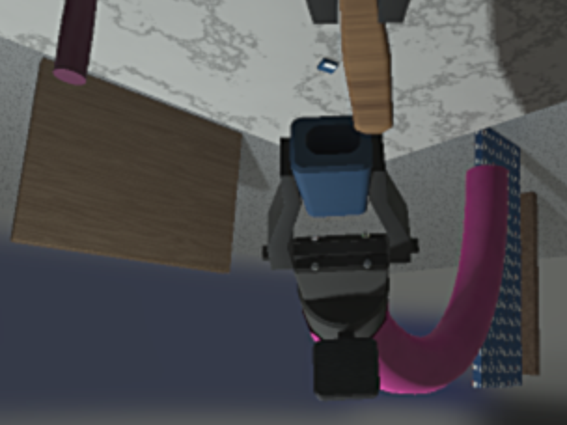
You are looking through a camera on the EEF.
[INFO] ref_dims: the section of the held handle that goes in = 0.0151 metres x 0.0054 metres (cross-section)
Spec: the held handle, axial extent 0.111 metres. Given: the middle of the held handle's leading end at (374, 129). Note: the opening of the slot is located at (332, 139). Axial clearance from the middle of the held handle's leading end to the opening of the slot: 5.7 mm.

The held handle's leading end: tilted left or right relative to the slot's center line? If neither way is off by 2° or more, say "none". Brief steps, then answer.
Leading end at (374, 129)
50 mm back along its center line: (364, 38)
If it were straight, that would be at (382, 49)
The difference has a component of 17.9 px left
At about 3.45 px/mm, that's 17.9 / 3.45 = 5.2 mm
Its rear end leans asin(5.2 / 50) = 6° that way, so its leading end points right
So: Right
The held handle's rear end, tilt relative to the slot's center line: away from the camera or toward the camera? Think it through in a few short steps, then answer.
If it were straight, the held handle would be seen about 27° from end-on
It's seen about 31° from end-on
Its rear end leans 31 - 27 = 4° away from the camera, so its leading end points toward the camera
So: Away
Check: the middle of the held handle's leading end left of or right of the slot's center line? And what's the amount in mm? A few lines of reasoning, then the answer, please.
Leading end at (374, 129), slot at (332, 139)
Gap along the axis ≈ 5.7 mm
Pushed straight in, it lands at (374, 136)
Its miss has a component of 41.1 px right
Scale that way ≈ 2.47 px/mm
Offset = 41.1 / 2.47 = 16.6 mm
So: 16.6 mm right
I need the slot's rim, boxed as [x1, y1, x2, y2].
[305, 124, 360, 154]
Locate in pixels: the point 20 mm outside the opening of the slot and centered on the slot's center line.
(330, 114)
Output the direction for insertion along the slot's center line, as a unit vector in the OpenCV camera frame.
[0.00, 0.17, 0.99]
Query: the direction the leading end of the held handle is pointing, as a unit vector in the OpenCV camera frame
[0.10, 0.24, 0.96]
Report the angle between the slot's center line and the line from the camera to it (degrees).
25
